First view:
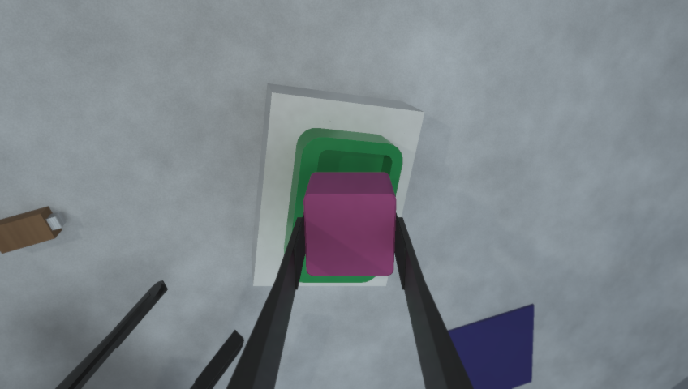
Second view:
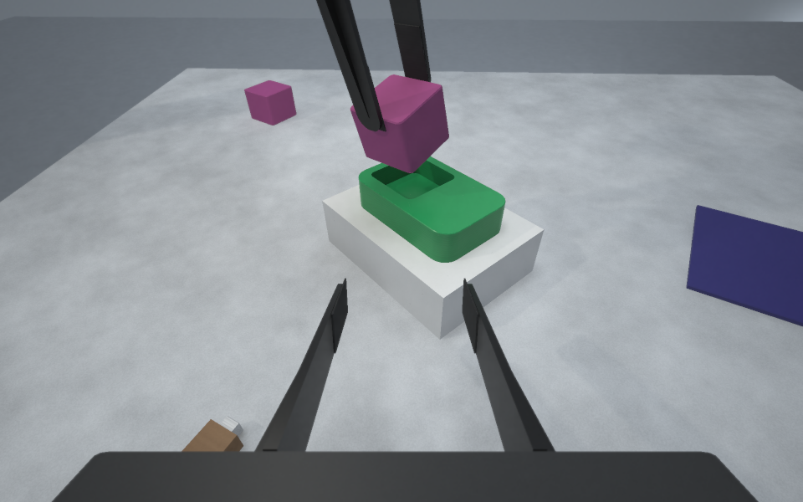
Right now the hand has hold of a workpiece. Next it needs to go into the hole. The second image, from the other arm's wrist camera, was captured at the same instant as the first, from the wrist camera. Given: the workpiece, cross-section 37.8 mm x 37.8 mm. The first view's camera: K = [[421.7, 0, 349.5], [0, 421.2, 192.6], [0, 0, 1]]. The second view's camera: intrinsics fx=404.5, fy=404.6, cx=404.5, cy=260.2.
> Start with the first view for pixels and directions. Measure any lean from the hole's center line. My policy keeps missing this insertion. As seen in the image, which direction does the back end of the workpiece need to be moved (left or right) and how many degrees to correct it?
Right, 14.1 degrees

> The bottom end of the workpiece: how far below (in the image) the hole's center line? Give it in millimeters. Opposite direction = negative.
1

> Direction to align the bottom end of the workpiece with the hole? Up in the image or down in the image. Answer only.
up

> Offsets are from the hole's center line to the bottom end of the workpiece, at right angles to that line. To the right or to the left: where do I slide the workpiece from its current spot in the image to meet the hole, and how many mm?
To the right, 7 mm

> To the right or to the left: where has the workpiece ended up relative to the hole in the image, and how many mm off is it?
To the left, 7 mm

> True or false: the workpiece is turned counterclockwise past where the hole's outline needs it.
True

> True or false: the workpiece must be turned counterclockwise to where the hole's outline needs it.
False

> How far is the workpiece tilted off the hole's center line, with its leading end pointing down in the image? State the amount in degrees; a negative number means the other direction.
3.0

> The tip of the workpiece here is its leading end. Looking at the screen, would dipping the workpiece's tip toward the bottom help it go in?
No

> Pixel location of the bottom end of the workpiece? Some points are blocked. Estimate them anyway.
[349, 208]

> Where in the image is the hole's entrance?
[351, 188]

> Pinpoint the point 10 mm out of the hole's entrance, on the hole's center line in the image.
[356, 195]

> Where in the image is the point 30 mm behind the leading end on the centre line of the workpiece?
[349, 234]

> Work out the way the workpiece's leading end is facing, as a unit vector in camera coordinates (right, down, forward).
[0.00, -0.33, 0.94]

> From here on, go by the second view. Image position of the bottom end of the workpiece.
[407, 146]

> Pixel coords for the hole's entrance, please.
[412, 175]

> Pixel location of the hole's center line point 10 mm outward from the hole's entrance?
[412, 161]

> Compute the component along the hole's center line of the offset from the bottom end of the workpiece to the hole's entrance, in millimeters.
23 mm

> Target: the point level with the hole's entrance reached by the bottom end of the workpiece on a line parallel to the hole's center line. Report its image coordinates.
[407, 180]

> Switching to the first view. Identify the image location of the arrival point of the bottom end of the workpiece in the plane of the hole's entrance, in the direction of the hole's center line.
[339, 191]

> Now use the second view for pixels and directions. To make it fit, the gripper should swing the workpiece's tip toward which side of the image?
Left

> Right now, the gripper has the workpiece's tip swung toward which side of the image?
Right
